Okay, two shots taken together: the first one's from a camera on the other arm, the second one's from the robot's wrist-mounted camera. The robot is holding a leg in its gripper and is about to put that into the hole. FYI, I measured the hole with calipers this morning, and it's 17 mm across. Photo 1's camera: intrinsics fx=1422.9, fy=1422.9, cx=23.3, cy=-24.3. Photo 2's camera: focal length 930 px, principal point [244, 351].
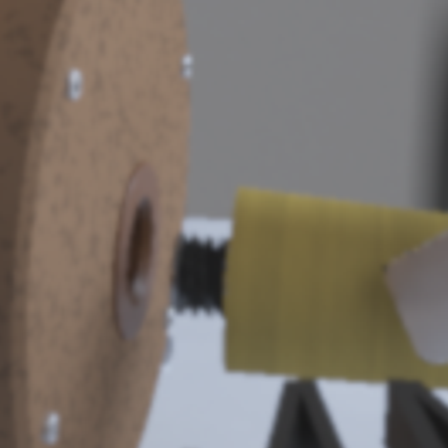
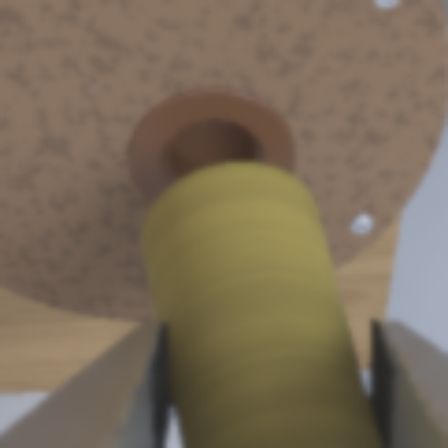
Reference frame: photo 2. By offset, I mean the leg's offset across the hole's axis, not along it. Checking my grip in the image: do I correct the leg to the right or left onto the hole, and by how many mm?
Left, 1.2 mm
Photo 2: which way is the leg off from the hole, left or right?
right
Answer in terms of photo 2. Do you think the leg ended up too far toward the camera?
No
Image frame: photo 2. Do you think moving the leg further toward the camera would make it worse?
No
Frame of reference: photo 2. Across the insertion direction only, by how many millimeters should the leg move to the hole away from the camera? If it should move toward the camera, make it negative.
-3.4 mm
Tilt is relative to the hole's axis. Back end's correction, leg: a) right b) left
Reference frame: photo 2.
b
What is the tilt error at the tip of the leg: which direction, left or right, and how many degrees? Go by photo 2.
Left, 5.6°
